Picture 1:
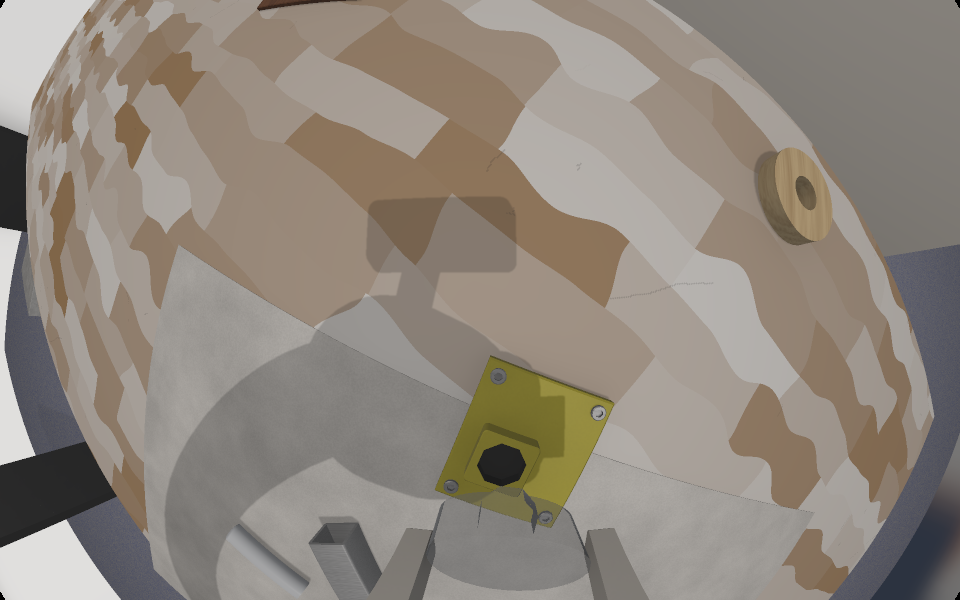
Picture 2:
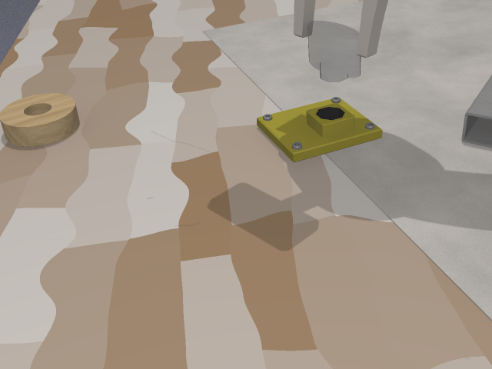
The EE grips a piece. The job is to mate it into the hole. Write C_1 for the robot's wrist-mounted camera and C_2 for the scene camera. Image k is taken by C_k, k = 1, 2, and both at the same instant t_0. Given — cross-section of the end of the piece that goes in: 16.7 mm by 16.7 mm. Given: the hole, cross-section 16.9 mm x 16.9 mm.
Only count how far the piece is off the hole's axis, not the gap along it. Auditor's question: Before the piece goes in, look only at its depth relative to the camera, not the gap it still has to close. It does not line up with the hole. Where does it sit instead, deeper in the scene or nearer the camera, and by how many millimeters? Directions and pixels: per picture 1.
Deeper in the scene, 5.2 mm
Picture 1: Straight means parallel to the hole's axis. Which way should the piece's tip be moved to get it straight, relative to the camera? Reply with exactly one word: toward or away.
toward
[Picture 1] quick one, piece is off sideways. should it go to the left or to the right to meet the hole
to the left
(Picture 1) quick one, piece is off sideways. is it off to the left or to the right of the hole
to the right
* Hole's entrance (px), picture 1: (501, 465)
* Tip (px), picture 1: (506, 508)
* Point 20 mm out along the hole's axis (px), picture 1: (502, 491)
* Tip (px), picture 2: (334, 76)
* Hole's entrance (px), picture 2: (330, 113)
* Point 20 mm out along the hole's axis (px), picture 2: (330, 83)
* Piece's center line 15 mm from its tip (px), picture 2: (333, 53)
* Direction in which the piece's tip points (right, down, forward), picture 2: [0.10, 0.82, 0.56]
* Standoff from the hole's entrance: 22.3 mm
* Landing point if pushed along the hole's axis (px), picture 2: (333, 109)
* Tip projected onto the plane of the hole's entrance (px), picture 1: (505, 477)
